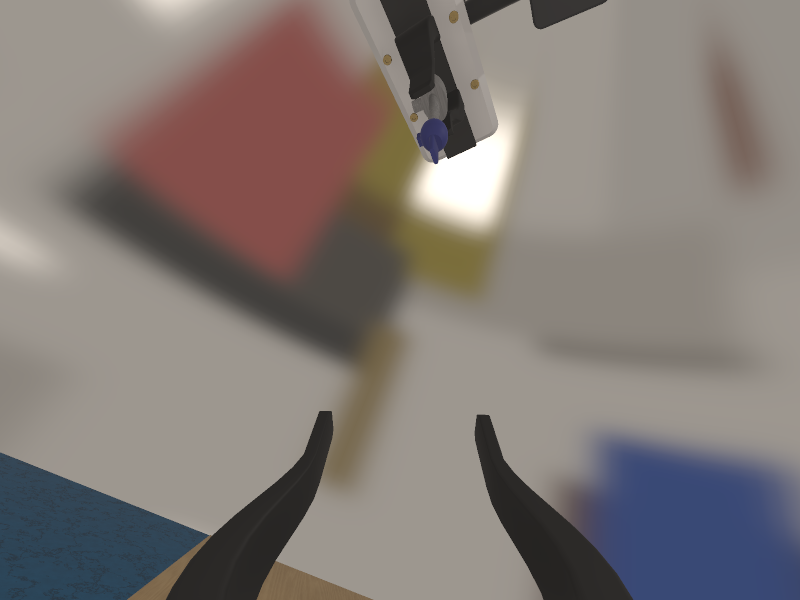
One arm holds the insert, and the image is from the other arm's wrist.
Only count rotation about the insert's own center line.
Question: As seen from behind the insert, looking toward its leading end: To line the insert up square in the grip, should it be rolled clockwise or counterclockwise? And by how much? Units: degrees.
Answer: 6° clockwise

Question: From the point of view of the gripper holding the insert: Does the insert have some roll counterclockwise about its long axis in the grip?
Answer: Yes

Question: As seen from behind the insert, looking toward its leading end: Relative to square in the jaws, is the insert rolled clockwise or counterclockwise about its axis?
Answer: Counterclockwise
